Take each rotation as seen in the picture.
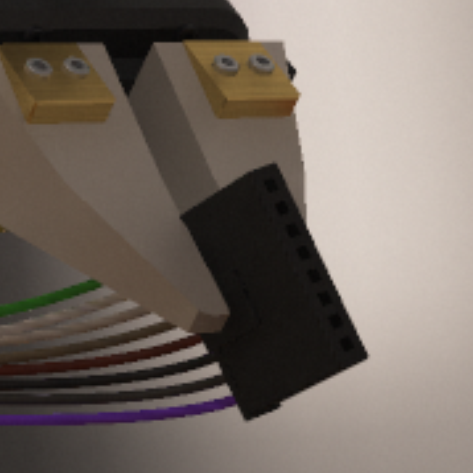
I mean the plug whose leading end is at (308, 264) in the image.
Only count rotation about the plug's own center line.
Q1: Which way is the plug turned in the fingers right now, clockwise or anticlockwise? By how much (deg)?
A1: 14° anticlockwise
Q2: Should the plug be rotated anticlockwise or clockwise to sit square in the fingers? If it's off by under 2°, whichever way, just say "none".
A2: clockwise
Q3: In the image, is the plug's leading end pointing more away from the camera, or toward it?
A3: toward
